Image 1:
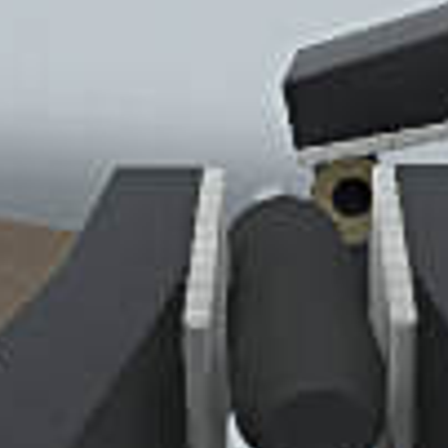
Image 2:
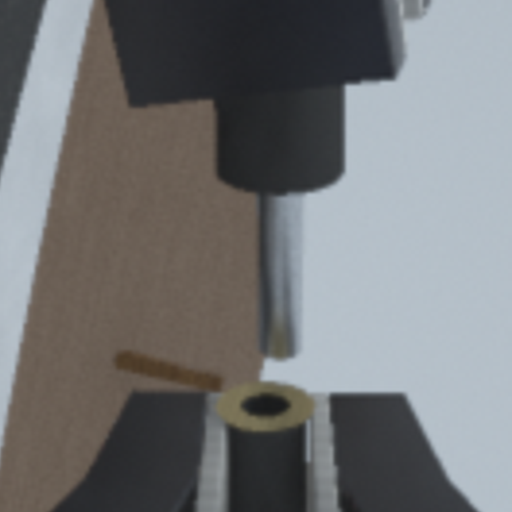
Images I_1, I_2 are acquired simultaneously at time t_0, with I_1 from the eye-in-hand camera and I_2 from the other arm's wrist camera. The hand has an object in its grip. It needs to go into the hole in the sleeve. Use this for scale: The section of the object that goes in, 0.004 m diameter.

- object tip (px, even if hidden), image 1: (274, 203)
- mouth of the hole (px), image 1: (352, 197)
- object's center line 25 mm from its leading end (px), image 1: (288, 279)
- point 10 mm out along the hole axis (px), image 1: (358, 225)
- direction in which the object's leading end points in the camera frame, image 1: [-0.08, -0.18, 0.98]
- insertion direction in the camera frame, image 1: [-0.04, -0.20, 0.98]
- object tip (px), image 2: (280, 353)
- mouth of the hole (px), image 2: (265, 405)
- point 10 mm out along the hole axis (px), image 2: (264, 301)
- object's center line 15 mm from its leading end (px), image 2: (280, 202)
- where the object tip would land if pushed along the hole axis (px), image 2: (280, 363)
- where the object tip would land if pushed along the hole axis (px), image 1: (273, 200)
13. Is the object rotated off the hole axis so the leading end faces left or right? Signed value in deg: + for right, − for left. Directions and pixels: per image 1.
-2
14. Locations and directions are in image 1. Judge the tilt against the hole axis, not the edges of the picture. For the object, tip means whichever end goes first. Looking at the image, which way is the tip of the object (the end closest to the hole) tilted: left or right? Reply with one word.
left
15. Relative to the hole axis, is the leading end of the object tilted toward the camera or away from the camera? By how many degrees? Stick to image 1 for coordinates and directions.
0 deg
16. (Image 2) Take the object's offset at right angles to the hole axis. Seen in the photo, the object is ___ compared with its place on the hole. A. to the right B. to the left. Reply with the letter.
A
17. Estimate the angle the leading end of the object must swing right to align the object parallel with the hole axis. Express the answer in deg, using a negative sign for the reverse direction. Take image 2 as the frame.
0
